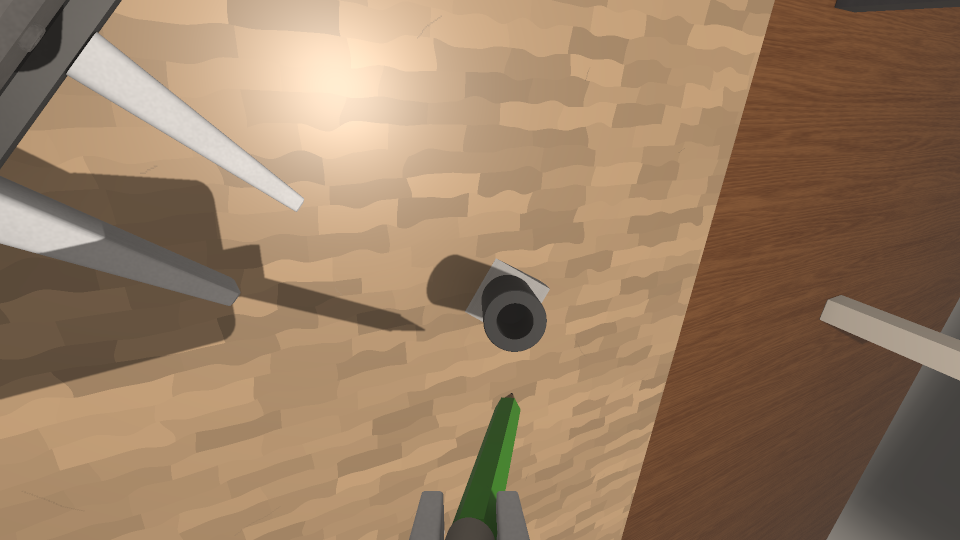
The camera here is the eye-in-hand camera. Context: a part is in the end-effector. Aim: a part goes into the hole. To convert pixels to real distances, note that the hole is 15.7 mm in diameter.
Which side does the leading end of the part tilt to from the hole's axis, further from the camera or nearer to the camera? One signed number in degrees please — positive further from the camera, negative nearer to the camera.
9
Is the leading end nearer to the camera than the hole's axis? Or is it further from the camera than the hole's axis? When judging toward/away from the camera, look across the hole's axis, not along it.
Further
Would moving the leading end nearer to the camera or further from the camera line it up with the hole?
Nearer
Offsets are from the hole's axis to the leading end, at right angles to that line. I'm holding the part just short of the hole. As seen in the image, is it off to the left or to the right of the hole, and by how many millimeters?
To the left, 9.2 mm
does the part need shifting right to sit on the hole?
yes
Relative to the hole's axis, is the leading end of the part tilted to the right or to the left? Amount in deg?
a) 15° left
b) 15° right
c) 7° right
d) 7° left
c
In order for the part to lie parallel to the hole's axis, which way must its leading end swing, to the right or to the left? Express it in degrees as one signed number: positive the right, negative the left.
-7
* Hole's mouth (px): [515, 321]
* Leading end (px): [511, 394]
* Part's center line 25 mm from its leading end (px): [506, 413]
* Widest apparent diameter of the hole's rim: 37 px
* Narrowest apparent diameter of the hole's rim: 36 px
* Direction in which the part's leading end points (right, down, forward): [0.16, -0.01, 0.99]
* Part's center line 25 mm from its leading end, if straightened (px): [517, 422]
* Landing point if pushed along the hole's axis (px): [510, 386]
